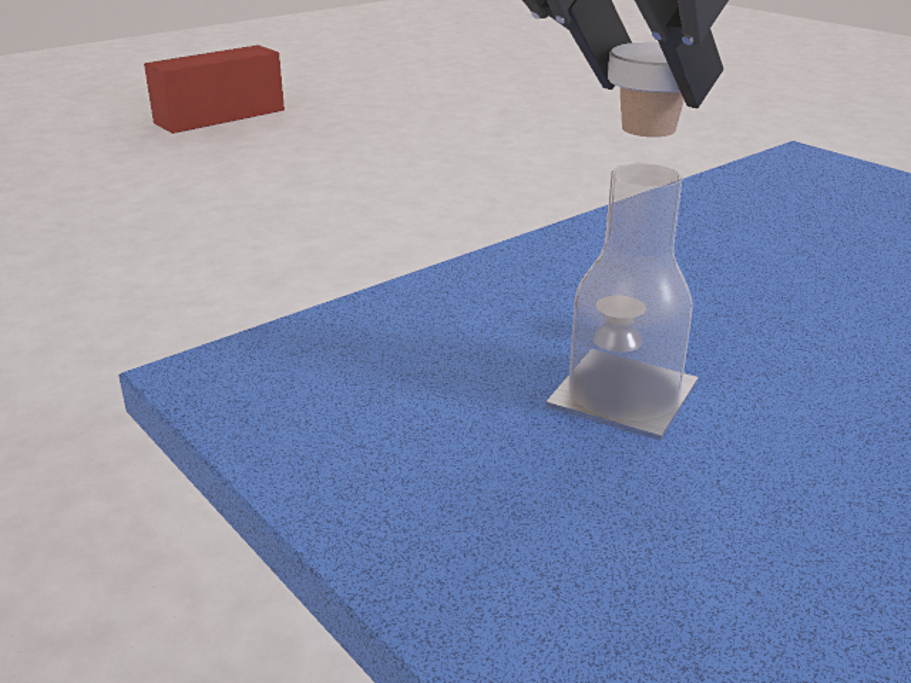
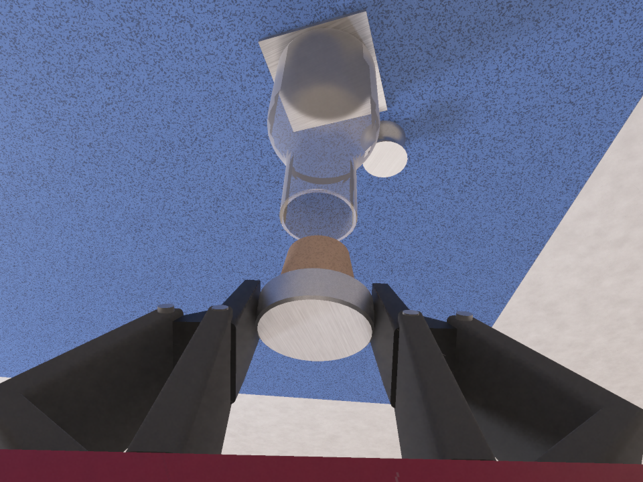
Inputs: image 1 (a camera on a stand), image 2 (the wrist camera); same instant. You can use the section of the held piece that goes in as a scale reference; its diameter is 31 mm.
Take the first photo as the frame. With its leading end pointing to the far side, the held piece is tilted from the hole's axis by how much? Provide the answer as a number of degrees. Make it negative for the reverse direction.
0
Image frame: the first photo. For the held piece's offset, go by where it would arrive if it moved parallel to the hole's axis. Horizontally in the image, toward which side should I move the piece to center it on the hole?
The right.
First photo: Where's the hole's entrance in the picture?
(646, 174)
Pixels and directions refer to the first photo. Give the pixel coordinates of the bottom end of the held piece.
(648, 129)
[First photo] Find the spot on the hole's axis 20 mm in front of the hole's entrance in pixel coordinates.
(650, 135)
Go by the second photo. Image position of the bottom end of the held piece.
(318, 256)
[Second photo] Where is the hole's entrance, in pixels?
(318, 218)
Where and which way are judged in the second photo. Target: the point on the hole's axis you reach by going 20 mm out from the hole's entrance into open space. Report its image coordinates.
(316, 252)
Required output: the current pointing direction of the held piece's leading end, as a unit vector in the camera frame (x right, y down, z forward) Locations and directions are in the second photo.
[0.03, -0.73, 0.68]
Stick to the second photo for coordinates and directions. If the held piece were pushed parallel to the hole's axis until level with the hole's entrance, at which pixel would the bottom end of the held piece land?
(320, 217)
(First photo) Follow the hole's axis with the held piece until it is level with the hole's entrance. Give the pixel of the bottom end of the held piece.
(644, 174)
